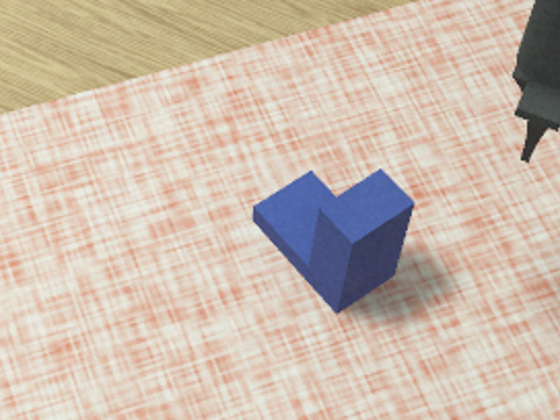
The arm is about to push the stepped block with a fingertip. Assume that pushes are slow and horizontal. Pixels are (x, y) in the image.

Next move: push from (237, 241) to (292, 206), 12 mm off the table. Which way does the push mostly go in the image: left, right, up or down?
right

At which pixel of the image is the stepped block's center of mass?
(344, 237)

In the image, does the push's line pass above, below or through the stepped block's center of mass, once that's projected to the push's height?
Above it

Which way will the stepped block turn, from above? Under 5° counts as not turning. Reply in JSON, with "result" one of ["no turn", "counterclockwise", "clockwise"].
{"result": "clockwise"}
